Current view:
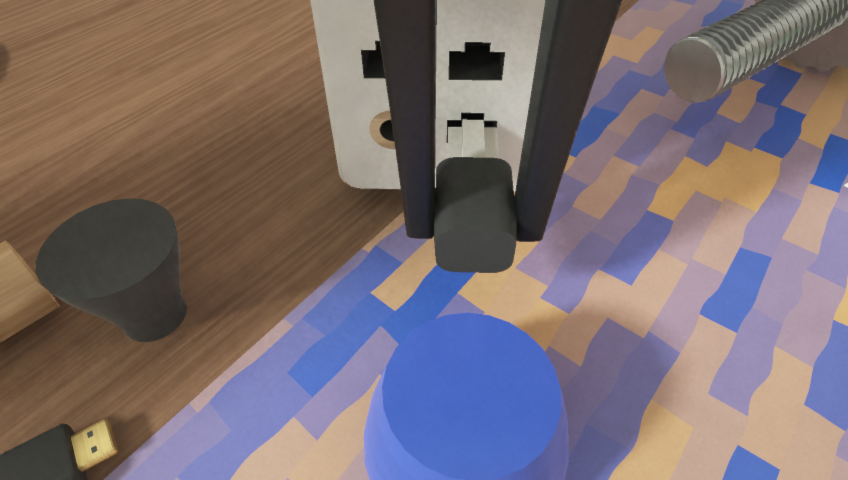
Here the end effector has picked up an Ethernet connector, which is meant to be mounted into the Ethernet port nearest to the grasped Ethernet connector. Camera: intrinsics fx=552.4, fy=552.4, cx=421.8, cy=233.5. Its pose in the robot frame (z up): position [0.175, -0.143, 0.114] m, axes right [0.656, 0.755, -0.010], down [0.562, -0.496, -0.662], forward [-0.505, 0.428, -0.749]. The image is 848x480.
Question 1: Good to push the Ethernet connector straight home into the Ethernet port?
Yes. It's lined up and straight, so push it straight in.
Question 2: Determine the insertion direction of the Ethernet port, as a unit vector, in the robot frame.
[-0.72, 0.69, 0.00]
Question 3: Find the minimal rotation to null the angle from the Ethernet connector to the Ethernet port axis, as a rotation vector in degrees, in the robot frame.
[0, 0, 0]
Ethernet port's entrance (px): [471, 132]
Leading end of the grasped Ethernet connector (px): [471, 137]
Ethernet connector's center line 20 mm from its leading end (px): [473, 194]
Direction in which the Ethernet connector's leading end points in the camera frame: [0.04, -0.75, 0.66]
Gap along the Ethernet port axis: 2.3 mm
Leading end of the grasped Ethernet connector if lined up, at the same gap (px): [471, 138]
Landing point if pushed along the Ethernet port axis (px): [471, 131]
